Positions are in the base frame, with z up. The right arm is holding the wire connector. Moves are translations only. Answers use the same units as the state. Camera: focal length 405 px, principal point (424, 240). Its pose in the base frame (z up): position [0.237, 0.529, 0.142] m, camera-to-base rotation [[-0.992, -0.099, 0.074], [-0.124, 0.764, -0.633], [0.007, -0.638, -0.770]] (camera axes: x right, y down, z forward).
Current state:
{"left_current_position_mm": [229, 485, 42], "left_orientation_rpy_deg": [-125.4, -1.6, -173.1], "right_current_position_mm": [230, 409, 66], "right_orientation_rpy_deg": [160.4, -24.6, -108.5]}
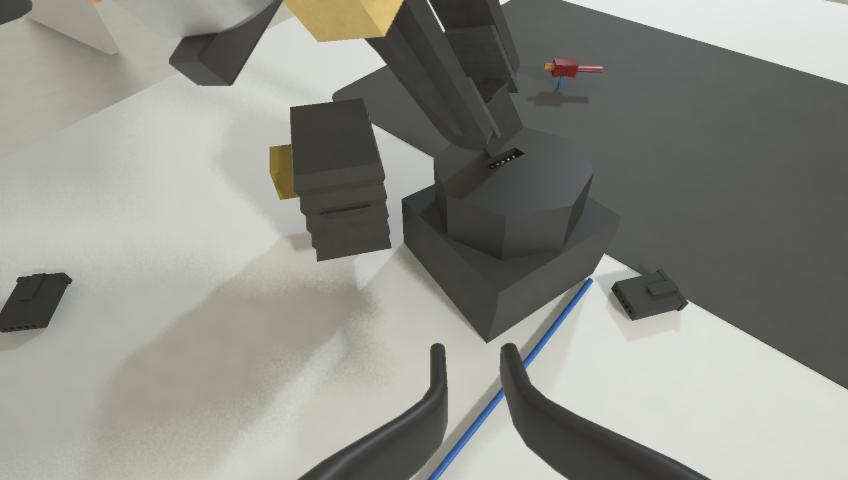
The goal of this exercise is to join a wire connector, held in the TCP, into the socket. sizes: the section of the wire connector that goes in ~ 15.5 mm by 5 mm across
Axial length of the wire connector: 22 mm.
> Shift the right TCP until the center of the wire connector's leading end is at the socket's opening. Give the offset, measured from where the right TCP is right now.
[-1, 6, -3]
